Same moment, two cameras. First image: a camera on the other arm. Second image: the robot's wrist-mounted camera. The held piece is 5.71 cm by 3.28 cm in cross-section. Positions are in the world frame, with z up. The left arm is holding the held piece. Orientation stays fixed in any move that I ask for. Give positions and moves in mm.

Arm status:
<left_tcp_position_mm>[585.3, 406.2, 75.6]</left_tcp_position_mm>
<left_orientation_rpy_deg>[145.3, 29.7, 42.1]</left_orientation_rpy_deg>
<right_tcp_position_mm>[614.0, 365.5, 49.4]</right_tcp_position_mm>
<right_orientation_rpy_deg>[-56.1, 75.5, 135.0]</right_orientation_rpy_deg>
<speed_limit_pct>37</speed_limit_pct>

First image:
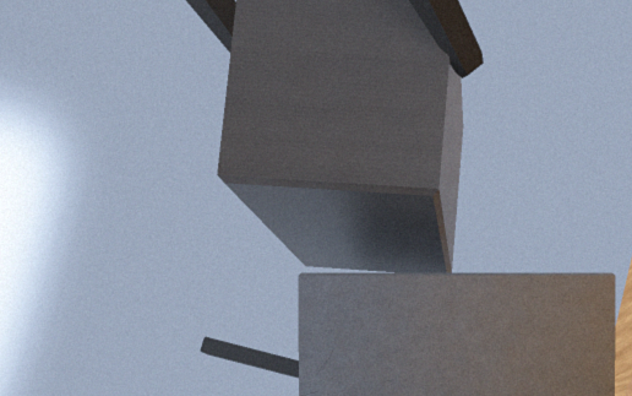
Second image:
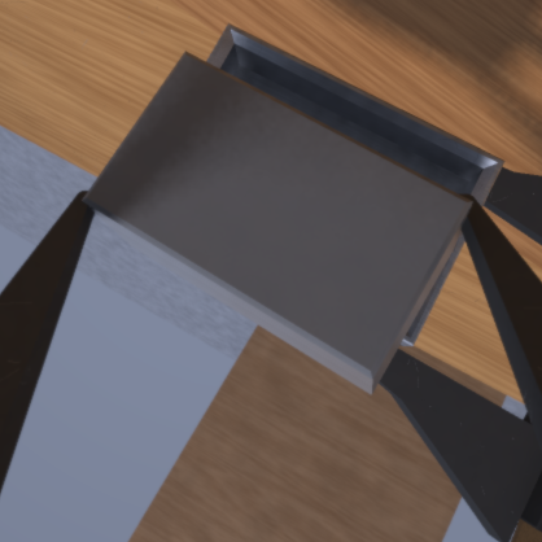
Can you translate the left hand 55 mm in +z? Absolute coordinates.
[585.3, 406.2, 130.6]
